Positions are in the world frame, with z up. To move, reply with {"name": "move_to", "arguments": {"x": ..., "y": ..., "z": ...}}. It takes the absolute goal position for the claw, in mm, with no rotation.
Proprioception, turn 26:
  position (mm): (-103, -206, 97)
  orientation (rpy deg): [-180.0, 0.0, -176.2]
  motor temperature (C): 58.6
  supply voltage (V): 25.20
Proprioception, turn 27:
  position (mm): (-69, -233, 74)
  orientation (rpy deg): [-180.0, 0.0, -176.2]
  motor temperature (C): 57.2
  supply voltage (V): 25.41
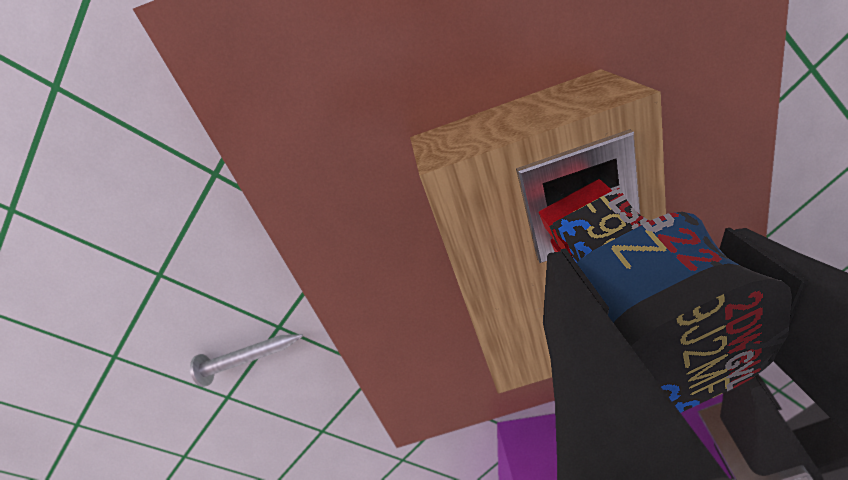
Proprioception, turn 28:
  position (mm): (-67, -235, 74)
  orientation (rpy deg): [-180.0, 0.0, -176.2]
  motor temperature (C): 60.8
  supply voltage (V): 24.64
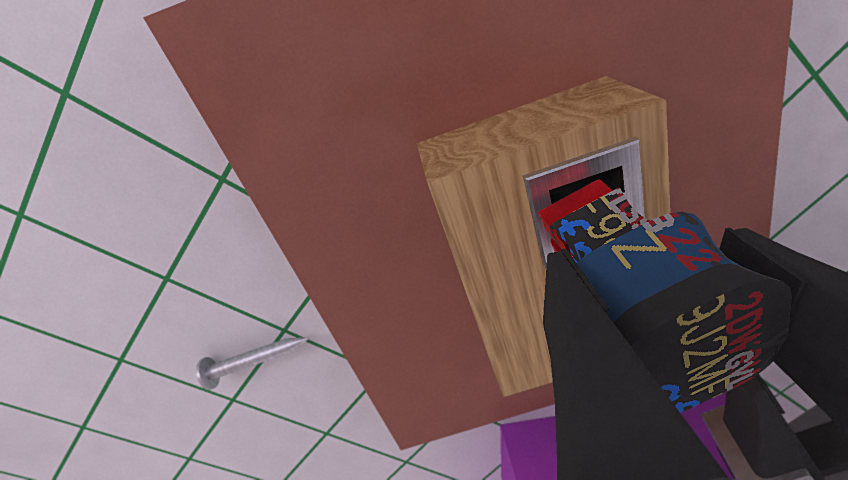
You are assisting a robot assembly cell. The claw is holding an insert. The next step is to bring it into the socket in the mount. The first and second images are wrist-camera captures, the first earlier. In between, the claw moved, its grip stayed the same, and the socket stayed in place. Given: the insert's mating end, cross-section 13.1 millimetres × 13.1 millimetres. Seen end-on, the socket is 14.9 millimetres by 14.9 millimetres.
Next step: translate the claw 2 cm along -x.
{"name": "move_to", "arguments": {"x": -87, "y": -235, "z": 74}}
